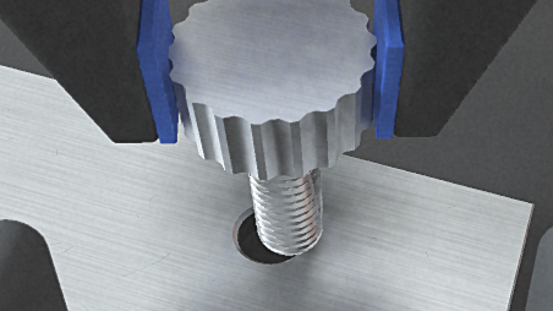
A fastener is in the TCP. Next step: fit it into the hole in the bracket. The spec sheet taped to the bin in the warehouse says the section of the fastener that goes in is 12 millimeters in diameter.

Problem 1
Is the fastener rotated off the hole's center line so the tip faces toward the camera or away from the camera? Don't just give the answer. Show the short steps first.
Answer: Tip at [290, 229]
30 mm back along its center line: [278, 112]
If it were straight, that would be at [285, 108]
The difference has a component of 4.0 px toward the camera
At about 4.74 px/mm, that's 4.0 / 4.74 = 0.8 mm
Its back end leans asin(0.8 / 30) = 2° that way, so its tip points away from the camera
Answer: away
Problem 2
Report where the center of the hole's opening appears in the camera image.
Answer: [271, 232]
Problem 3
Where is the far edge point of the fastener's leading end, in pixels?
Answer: [289, 204]
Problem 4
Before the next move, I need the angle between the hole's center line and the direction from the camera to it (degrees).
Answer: 37 degrees
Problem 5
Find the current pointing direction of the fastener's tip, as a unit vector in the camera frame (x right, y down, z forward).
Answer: [0.01, 0.55, 0.84]
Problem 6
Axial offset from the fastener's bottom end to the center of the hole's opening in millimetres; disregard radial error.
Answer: 0.4 mm
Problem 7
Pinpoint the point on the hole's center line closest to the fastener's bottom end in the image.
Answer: [271, 231]
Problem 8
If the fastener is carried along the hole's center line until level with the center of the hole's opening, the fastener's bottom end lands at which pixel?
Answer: [290, 231]
